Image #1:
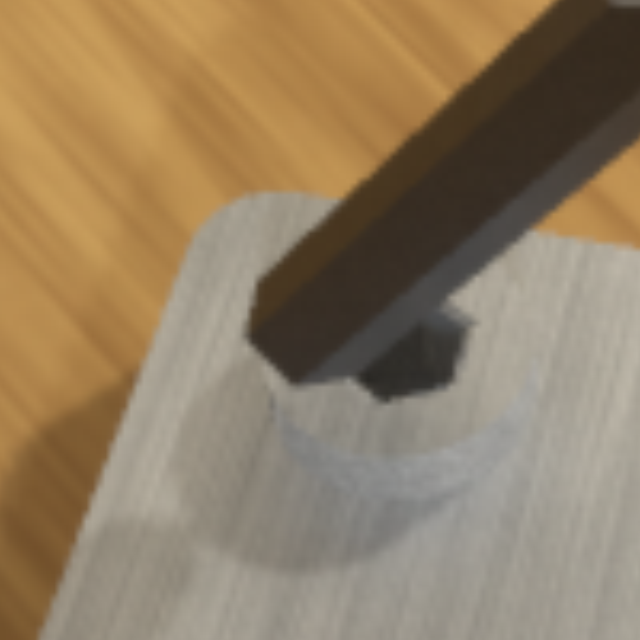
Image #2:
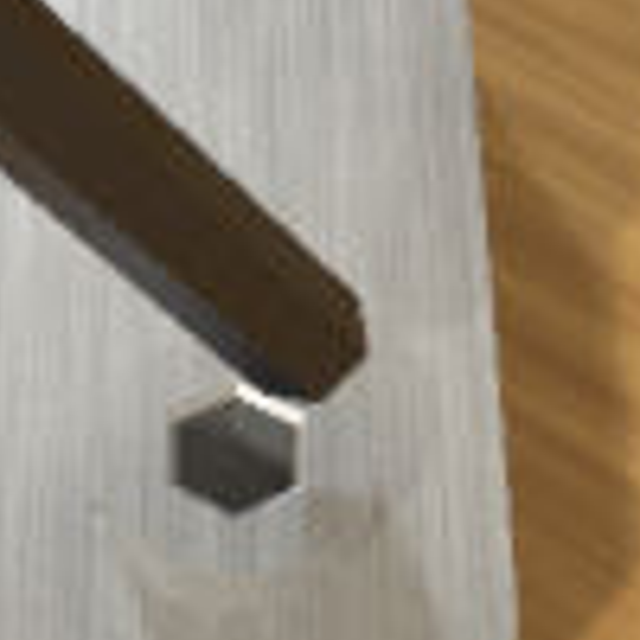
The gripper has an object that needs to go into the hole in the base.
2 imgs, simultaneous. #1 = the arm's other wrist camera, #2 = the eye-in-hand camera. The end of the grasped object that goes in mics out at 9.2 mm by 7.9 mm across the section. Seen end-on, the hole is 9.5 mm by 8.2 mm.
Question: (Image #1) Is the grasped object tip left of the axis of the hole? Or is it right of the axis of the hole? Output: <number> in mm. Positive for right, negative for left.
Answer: -6

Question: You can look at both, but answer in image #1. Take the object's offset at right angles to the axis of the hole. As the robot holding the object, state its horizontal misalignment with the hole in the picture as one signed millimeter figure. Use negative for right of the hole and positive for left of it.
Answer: +6 mm

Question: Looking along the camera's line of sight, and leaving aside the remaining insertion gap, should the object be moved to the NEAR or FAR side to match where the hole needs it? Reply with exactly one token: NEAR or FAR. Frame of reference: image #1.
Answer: FAR

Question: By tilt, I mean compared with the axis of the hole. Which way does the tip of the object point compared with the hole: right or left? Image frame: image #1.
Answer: Left

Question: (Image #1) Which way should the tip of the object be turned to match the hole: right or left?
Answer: Right

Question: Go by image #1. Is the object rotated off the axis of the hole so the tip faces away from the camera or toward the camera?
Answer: Away

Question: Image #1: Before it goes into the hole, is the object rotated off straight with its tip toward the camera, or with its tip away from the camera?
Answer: It's rotated with its tip away from the camera.
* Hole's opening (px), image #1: (399,342)
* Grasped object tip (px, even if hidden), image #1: (301,332)
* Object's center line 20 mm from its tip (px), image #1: (443,207)
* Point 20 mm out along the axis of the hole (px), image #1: (379,175)
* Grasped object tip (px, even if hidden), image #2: (315,350)
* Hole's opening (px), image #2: (236,449)
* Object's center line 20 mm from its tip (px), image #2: (153,206)
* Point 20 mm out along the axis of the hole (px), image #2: (239,287)
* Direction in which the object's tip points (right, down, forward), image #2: [0.62, 0.50, 0.60]
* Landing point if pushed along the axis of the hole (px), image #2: (312,397)
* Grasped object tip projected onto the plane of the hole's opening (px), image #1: (310,380)
